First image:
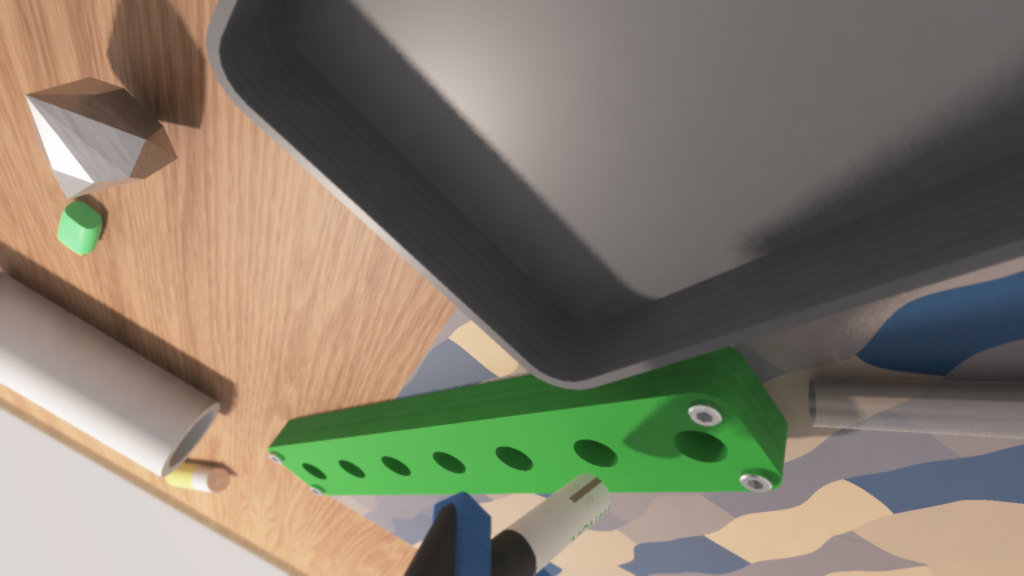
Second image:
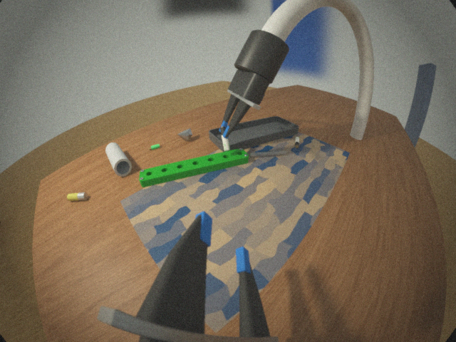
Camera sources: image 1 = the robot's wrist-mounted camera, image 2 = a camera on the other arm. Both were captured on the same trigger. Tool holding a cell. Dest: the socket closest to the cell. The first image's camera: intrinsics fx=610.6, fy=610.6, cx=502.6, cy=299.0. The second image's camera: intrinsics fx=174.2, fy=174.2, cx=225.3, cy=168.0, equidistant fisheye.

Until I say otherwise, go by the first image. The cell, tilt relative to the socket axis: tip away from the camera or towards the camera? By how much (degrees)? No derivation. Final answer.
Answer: 26° away
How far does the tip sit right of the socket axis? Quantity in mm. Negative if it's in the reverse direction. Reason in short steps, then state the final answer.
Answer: Tip at [592, 493], socket at [595, 453]
Gap along the axis ≈ 12.0 mm
Pushed straight in, it lands at [606, 451]
Its miss has a component of 9.5 px right
Scale that way ≈ 4.08 px/mm
Offset = 9.5 / 4.08 = 2.3 mm
=> 2.3
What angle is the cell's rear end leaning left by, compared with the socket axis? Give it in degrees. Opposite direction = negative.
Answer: 21
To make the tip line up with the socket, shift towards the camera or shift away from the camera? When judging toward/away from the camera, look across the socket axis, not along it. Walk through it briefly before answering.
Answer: The first image: tip at [592, 493], socket at [595, 453]
The second image: tip at [227, 150], socket at [225, 156]
Let g be the gap along the axis, d the offset away from the first image's camera, and s the offset to the right in the first image
s ≈ 2.3 mm
In the first image it looks 9.1 mm out along the axis: 0.87 g + 0.49 d = 9.1
In the second image it looks 11.1 mm out along the axis: 0.85 g - 0.48 d - 0.22 s = 11.1
Solving: g = 12.1 mm, d = -2.8 mm
=> Away
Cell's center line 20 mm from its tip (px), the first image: [542, 533]
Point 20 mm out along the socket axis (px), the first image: [570, 525]
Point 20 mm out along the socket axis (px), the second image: [225, 147]
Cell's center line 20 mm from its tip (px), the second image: [225, 139]
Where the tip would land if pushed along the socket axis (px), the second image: [227, 155]
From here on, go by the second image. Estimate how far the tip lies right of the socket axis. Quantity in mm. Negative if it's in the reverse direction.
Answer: 3.3
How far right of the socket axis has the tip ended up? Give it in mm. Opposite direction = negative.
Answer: 3.3
